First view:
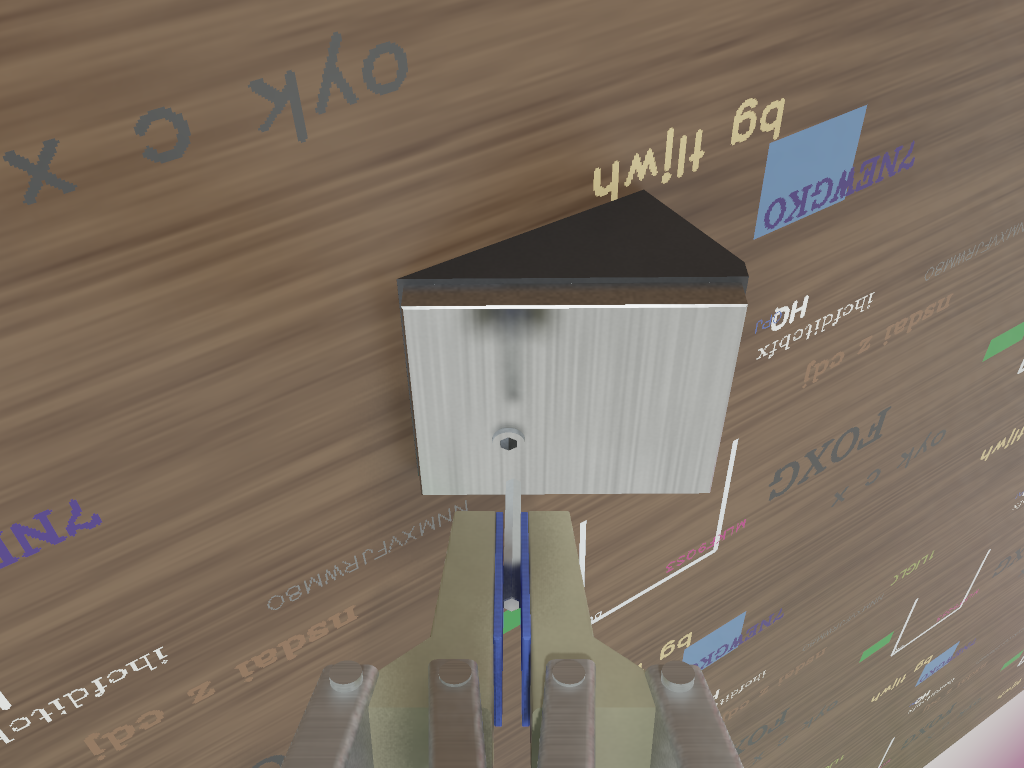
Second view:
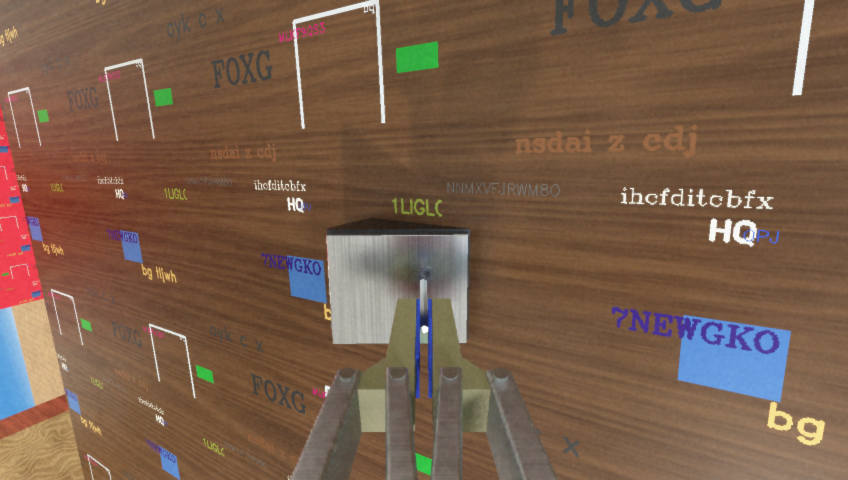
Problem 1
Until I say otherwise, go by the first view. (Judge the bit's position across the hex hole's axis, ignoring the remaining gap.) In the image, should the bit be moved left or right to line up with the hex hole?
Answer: Left

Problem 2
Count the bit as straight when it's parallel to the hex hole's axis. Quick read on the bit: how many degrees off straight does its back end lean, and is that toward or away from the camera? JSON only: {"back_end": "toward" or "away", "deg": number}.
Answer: {"back_end": "toward", "deg": 12}

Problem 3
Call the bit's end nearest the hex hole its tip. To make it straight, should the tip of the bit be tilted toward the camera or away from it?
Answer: The tip should be tilted 12° toward the camera.

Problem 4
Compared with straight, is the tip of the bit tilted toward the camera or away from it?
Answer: The tip is tilted 12° away from the camera.
